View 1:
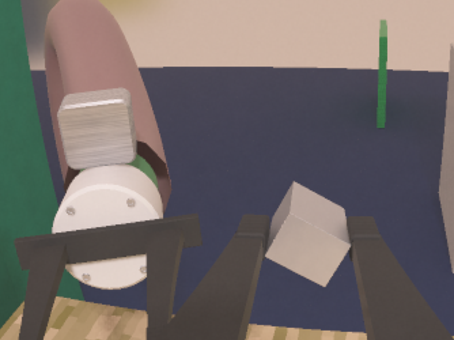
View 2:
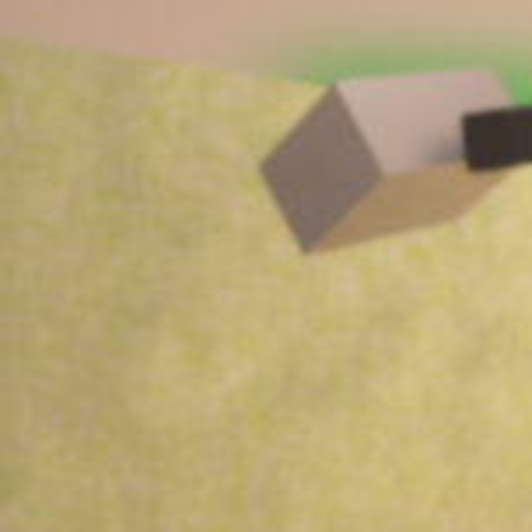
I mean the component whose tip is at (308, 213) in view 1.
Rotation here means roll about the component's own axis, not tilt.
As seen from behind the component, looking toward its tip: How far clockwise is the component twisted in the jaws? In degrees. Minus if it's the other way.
29
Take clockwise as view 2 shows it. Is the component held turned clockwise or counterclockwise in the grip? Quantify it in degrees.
counterclockwise, 29 deg
